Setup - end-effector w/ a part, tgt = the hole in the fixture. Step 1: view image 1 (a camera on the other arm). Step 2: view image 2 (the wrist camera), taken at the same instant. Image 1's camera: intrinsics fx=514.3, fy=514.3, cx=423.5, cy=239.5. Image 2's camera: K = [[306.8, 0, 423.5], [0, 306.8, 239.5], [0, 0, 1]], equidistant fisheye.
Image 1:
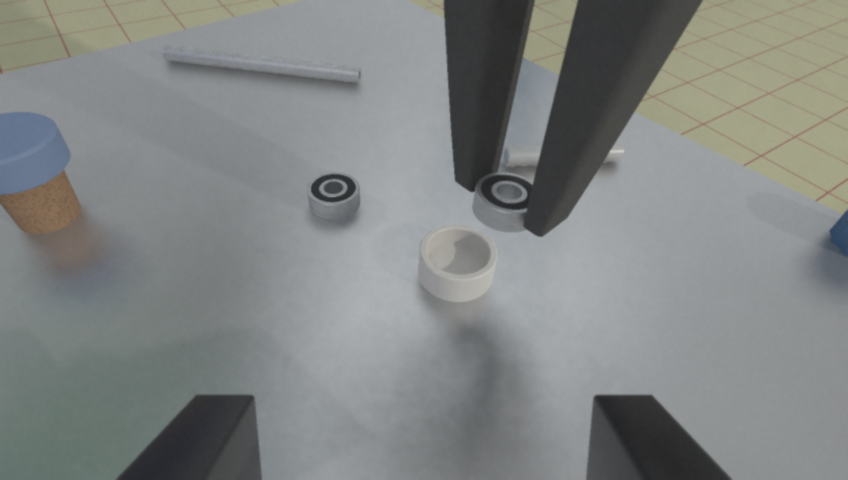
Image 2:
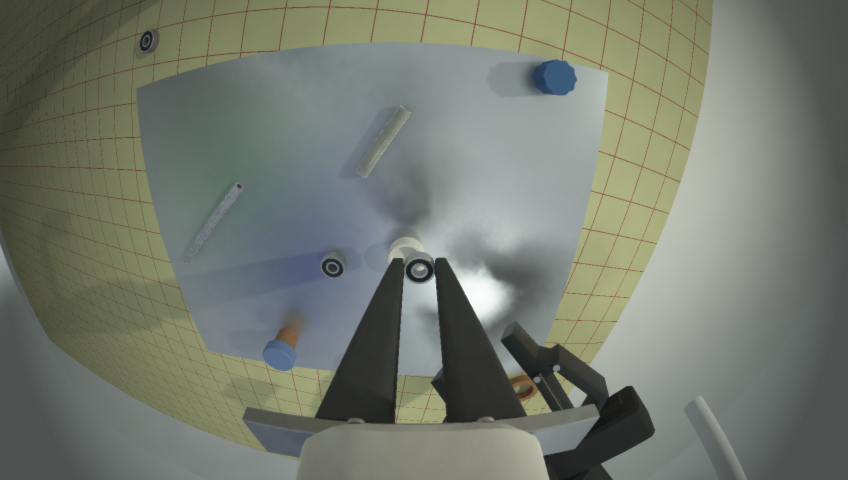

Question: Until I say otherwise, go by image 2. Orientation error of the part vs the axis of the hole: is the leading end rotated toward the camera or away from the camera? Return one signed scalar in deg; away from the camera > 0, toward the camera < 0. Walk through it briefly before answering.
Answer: Leading end at [419, 265]
10 mm back along its center line: [419, 273]
If it were straight, that would be at [419, 274]
The difference has a component of 0.7 px toward the camera
At about 1.47 px/mm, that's 0.7 / 1.47 = 0.5 mm
Its tail end leans asin(0.5 / 10) = 3° that way, so its leading end points away from the camera
Final answer: +3
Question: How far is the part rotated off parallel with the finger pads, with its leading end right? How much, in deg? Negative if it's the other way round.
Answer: +1
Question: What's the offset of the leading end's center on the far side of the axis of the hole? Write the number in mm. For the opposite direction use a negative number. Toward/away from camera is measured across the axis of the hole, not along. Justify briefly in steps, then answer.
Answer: Image 2: leading end at [419, 265], hole at [406, 260]
Image 1: leading end at [504, 210], hole at [458, 250]
Let g be the gap along the axis, d the offset away from image 2's camera, and s the offset to the right in image 2
s ≈ 8.5 mm
In image 2 it looks 2.5 mm out along the axis: 0.51 g + 0.86 d - 0.04 s = 2.5
In image 1 it looks 12.8 mm out along the axis: 0.7 g - 0.55 d - 0.46 s = 12.8
Solving: g = 18.1 mm, d = -7.4 mm
Final answer: -7.4
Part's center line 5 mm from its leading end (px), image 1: [508, 196]
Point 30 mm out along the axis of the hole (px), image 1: [469, 171]
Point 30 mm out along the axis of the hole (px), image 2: [404, 286]
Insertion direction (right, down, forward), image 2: [-0.02, -0.45, 0.89]
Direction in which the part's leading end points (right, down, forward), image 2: [-0.01, -0.40, 0.91]
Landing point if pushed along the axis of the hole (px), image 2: [419, 250]
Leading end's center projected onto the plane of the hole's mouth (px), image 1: [495, 254]
